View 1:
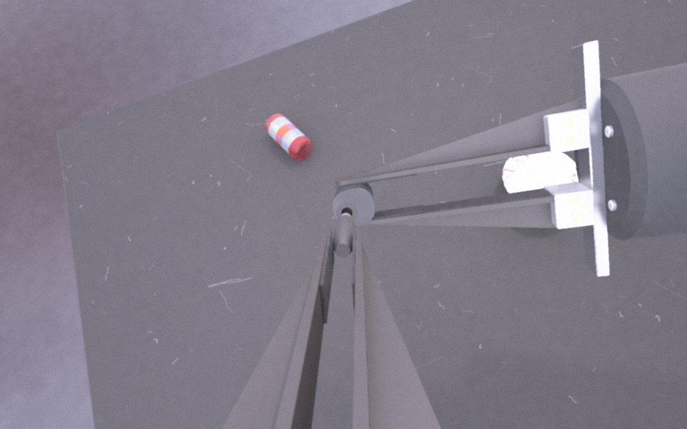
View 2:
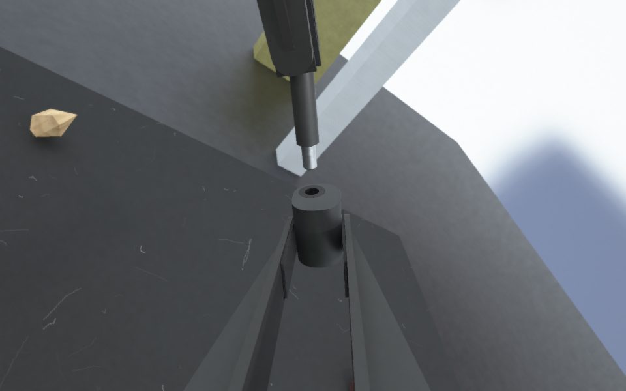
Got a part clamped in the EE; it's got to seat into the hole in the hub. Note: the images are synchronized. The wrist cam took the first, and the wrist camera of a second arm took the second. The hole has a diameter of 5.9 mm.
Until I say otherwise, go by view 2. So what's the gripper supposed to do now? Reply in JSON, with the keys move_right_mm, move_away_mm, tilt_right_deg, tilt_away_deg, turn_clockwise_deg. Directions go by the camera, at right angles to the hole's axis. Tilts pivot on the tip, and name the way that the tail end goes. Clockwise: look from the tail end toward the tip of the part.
{"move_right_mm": -0.1, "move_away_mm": -0.2, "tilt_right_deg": 0, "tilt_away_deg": 0, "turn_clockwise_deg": 0}
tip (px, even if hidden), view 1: (345, 217)
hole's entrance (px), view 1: (346, 212)
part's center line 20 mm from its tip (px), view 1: (344, 229)
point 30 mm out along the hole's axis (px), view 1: (345, 229)
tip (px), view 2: (310, 168)
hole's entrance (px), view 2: (311, 191)
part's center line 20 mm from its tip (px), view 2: (305, 119)
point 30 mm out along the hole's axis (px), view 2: (305, 121)
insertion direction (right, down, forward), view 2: [0.07, 0.87, 0.49]
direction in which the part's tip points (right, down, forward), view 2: [0.08, 0.87, 0.49]
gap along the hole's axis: 11 mm
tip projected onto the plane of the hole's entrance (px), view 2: (312, 191)
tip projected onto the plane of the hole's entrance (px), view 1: (346, 212)
